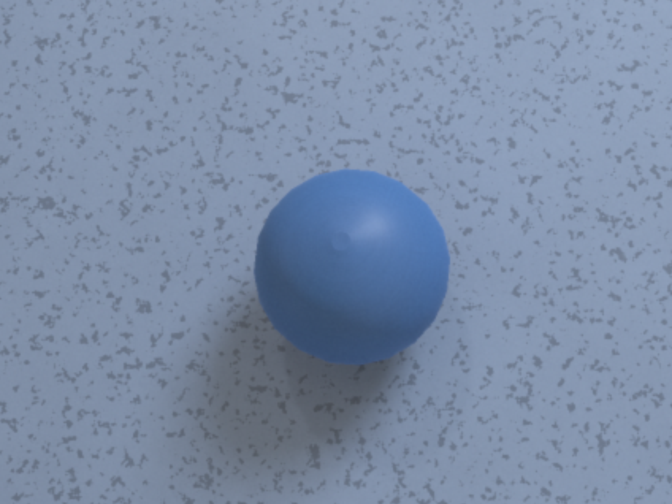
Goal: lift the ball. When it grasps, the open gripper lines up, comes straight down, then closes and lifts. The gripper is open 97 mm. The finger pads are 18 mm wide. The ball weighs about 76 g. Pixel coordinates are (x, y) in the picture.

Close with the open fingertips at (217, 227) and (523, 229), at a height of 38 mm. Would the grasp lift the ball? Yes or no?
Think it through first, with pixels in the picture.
Way in: clear.
The fingers overlap it by 24 mm from their tips.
Width at the pads: 57 mm
Once gripped, the pads press on it about 15° from head-on.
Weight: about 76 g
Center of mass: (352, 267), 11 mm horizontally from the middle of where it's gripped
The pads can hold that.
Answer: Yes
